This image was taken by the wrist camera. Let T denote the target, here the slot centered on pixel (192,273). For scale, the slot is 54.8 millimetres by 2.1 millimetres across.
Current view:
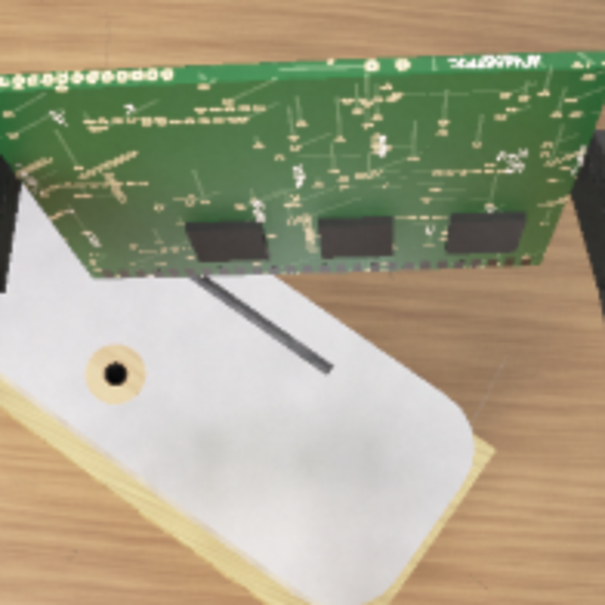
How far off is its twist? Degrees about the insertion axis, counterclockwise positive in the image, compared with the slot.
+36
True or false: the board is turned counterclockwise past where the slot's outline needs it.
True
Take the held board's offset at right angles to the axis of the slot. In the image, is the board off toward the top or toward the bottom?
Bottom
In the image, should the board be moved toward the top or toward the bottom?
Top
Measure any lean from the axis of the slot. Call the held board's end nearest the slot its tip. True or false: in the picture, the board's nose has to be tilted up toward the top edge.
True
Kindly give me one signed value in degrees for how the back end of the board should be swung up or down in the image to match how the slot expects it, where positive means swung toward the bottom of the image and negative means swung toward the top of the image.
+2°
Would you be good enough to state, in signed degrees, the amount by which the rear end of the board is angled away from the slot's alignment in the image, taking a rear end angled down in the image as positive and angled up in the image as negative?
-2°
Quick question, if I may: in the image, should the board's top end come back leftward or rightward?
It should come back 5° rightward.
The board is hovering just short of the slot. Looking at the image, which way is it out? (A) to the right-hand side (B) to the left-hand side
A
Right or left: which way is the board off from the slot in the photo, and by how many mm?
Right, 17 mm
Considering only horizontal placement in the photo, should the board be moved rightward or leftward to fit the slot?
It should be moved leftward.
